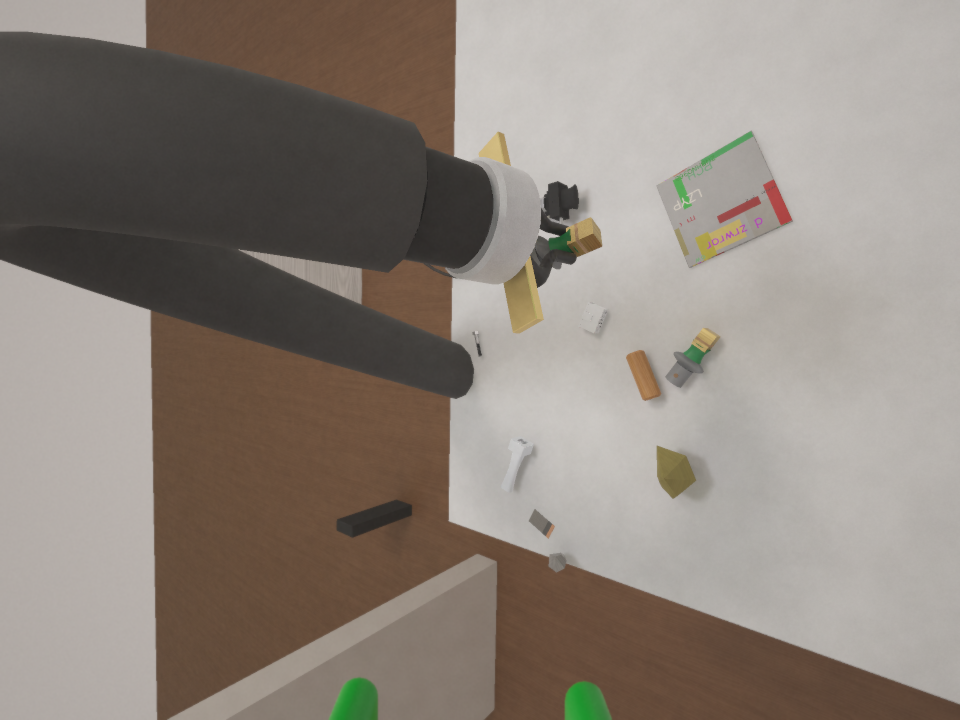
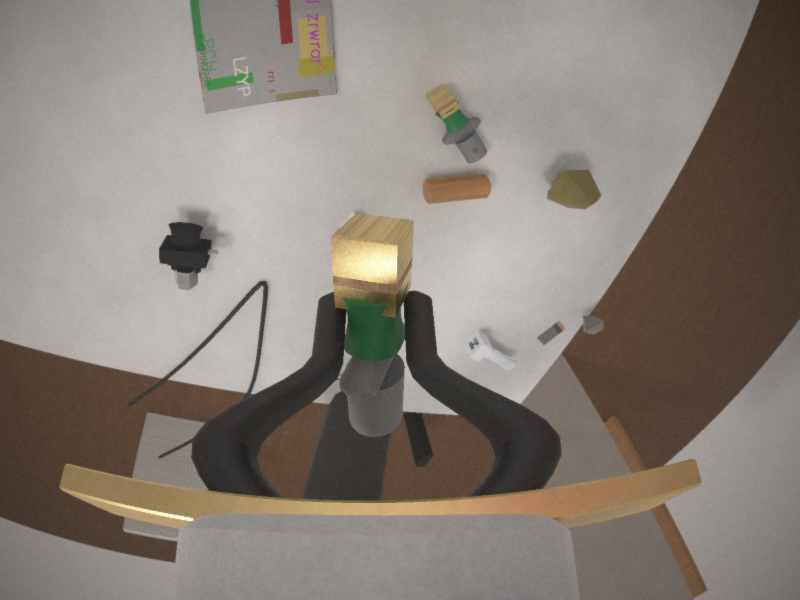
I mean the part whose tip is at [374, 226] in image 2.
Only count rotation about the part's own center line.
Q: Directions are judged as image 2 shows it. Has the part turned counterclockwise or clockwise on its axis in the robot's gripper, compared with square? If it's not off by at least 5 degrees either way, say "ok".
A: clockwise
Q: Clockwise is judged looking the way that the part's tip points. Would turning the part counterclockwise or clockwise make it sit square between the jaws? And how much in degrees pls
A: 17 degrees clockwise
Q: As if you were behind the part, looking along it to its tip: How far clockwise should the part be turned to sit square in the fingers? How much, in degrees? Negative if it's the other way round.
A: +17
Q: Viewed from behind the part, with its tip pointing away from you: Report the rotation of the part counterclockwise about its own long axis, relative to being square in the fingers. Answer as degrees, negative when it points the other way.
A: +17
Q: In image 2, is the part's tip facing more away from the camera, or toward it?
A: toward
